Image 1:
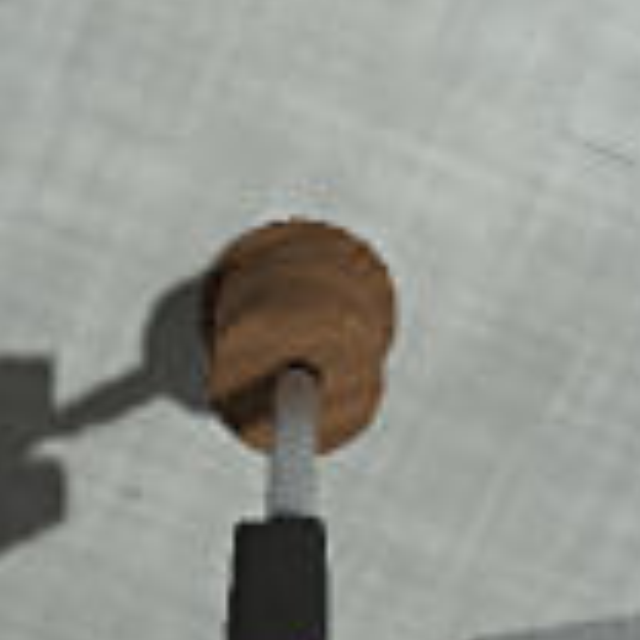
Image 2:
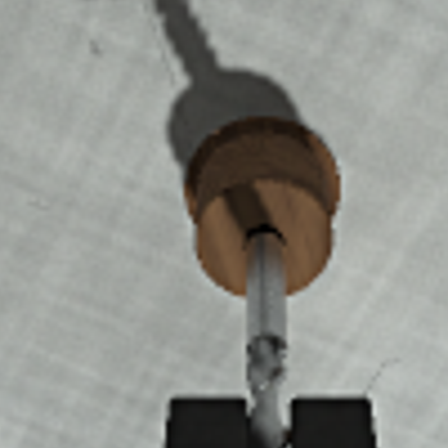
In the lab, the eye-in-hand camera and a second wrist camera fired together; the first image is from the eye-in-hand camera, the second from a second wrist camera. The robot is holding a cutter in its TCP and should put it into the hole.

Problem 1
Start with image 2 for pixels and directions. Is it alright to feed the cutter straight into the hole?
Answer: Yes. It's lined up and straight, so guide it straight in.
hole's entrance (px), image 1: (296, 383)
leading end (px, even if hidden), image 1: (295, 387)
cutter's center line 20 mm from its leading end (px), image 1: (291, 494)
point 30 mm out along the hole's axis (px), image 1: (289, 550)
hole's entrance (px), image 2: (263, 242)
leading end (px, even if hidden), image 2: (264, 246)
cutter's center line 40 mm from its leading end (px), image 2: (268, 423)
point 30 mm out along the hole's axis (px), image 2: (266, 365)
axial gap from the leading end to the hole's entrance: 1.2 mm
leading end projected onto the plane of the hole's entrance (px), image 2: (264, 242)
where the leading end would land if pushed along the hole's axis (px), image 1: (296, 381)
